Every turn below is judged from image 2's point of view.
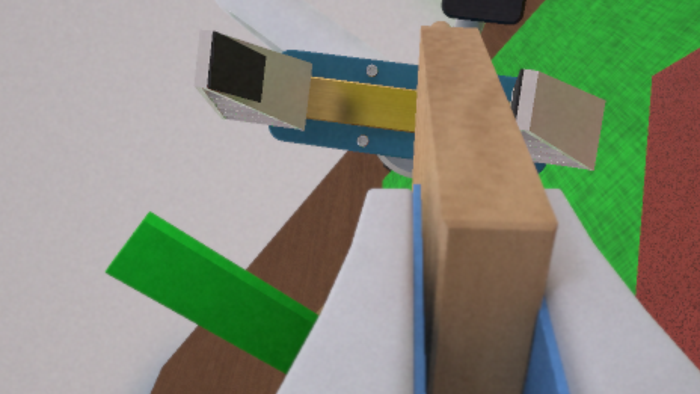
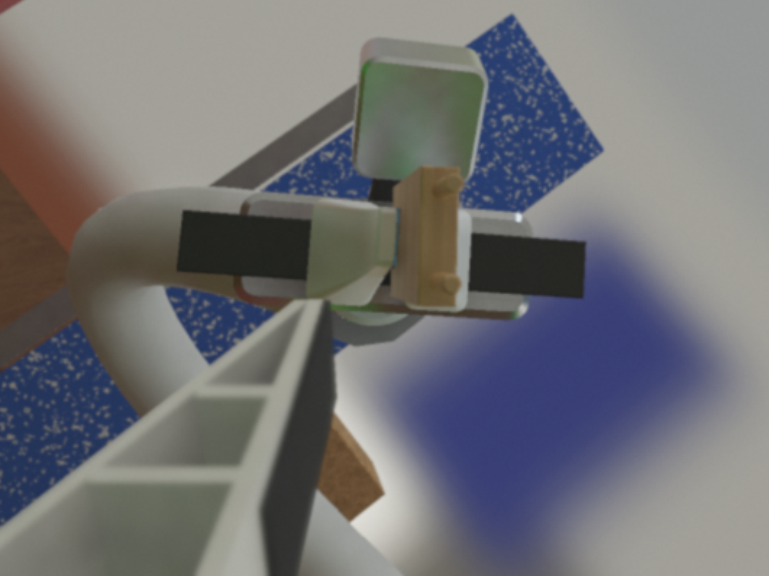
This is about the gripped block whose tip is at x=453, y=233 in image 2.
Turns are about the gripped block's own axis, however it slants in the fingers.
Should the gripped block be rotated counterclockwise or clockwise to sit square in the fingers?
Clockwise
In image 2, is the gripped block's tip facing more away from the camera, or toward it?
Toward
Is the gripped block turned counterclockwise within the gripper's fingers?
Yes
